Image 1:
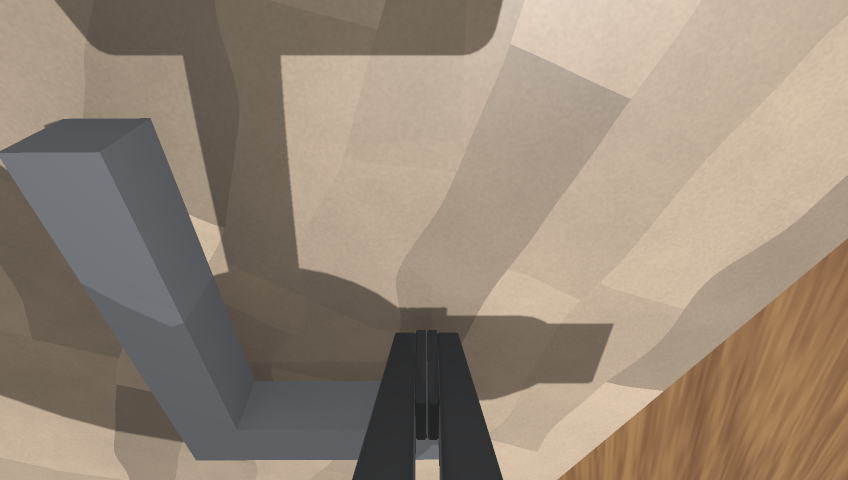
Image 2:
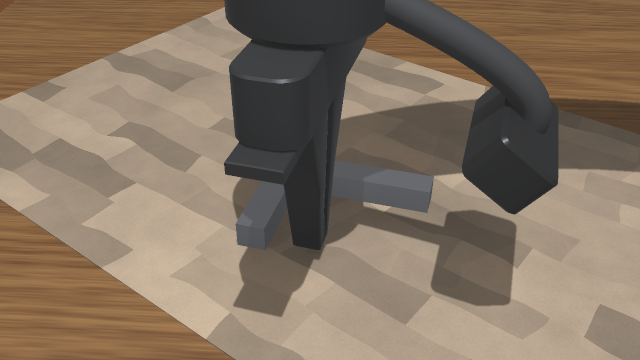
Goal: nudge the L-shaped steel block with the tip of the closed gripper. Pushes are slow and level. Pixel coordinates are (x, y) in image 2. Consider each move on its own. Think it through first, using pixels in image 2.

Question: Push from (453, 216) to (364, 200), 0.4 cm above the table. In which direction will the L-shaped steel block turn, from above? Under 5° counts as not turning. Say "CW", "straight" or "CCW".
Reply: Center of mass: (321, 190)
Looking along the push, its line passes 0.1 cm right of the center of mass.
That leaves almost no lever to turn it.
Answer: straight

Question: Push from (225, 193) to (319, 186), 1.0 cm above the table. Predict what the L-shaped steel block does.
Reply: Center of mass: (321, 190)
The line of the push goes through the center of mass.
That leaves almost no lever to turn it.
Answer: It slides along with almost no turn.

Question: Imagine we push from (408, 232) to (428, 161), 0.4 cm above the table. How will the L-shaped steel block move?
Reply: Center of mass: (321, 190)
Looking along the push, its line passes 5.3 cm right of the center of mass.
Pushing on the right turns it counterclockwise.
Answer: It slides, and turns counterclockwise by about 35° (seen from above).
